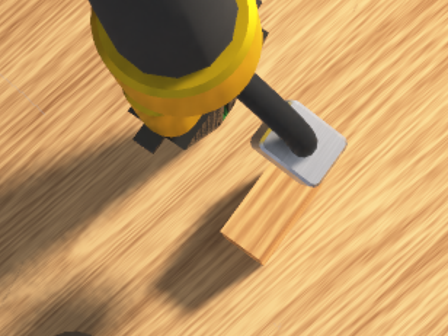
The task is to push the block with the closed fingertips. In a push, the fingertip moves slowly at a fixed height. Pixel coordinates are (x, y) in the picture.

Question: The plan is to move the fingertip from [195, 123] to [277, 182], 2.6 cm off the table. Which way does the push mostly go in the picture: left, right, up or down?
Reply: right

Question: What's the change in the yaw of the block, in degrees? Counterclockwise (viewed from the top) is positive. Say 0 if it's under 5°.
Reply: -16
